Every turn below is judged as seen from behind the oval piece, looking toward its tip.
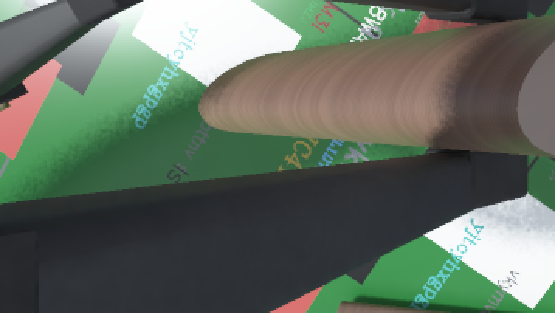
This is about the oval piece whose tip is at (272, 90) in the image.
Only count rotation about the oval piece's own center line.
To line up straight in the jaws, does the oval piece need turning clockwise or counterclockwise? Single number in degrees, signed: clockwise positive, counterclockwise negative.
18
